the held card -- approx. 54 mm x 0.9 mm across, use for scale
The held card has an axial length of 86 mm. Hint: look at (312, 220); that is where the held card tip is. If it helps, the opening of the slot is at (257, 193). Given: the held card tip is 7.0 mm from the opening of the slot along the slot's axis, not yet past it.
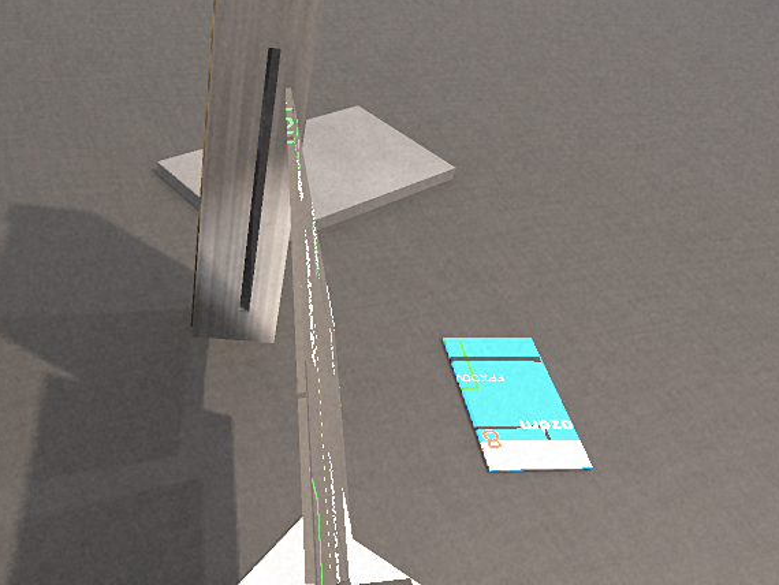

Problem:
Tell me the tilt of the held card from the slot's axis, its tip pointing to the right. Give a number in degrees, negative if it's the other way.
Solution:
-1

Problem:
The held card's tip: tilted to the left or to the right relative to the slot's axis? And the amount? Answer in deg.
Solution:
Left, 1°

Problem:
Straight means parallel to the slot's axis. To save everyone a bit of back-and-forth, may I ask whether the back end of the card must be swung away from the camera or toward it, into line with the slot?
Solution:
Toward

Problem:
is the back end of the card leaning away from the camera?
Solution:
yes

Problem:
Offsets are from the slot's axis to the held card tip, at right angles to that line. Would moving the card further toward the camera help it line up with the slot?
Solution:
Yes

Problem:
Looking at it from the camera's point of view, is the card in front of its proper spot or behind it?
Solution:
behind

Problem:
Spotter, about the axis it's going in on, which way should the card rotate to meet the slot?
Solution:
Clockwise

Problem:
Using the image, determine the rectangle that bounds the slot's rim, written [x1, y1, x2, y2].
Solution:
[239, 49, 280, 310]

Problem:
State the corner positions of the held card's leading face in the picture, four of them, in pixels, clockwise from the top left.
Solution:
(286, 95), (292, 94), (333, 319), (328, 320)

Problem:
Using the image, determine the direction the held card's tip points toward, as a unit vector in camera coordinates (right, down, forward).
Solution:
[-0.07, -0.69, 0.72]

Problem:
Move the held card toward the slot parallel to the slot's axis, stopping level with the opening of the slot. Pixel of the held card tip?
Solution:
(311, 198)

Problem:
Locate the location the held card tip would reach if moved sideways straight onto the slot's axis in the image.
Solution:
(257, 215)

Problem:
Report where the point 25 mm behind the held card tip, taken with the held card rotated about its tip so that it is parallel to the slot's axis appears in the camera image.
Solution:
(317, 314)

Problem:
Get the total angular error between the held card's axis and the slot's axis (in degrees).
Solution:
7°
